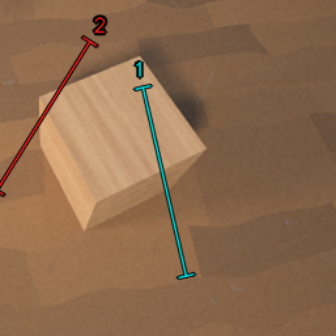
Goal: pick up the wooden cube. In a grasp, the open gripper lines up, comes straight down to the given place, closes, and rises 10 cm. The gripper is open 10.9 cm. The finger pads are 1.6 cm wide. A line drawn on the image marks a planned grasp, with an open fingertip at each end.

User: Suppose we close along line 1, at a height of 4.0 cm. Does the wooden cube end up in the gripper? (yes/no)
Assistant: no
